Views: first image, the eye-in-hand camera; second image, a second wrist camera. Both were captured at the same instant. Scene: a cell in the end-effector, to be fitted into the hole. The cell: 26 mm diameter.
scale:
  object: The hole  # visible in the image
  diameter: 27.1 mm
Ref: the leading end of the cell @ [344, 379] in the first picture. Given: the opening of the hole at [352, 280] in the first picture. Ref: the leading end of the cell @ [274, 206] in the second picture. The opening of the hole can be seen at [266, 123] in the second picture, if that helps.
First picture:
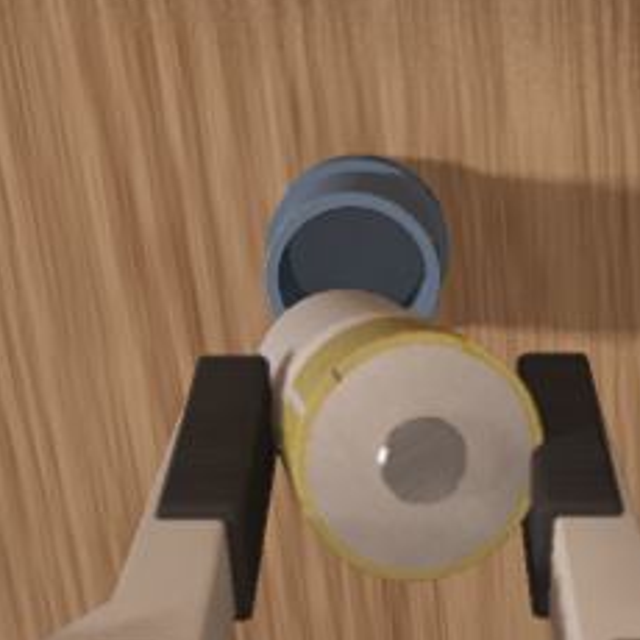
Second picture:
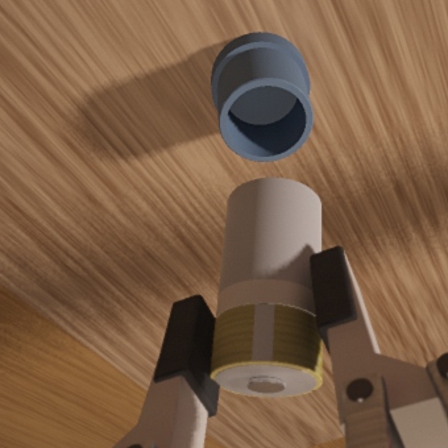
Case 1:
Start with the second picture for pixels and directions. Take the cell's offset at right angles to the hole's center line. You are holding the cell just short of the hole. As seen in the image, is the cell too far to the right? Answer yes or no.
No
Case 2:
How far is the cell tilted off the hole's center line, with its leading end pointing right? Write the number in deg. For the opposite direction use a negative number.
9
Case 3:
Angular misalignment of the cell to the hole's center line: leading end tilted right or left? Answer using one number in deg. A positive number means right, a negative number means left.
9
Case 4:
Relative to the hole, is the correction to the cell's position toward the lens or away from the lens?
Away from the lens
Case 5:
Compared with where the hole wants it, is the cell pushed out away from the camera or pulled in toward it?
Pulled in
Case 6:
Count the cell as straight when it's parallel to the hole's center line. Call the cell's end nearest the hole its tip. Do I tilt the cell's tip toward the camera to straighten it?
No.
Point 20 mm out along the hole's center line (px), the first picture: [346, 311]
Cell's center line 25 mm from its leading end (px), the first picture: [376, 412]
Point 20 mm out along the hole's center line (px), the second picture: [272, 157]
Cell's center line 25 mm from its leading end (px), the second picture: [270, 286]
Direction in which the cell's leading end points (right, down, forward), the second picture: [0.04, -0.86, 0.50]
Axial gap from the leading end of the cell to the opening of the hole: 45.6 mm
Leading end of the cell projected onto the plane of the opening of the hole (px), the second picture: [260, 118]
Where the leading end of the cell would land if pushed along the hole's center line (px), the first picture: [358, 292]
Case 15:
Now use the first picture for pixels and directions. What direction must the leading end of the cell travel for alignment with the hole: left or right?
Left
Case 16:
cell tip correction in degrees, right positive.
10
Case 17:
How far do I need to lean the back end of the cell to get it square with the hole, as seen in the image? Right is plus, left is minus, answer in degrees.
-10°
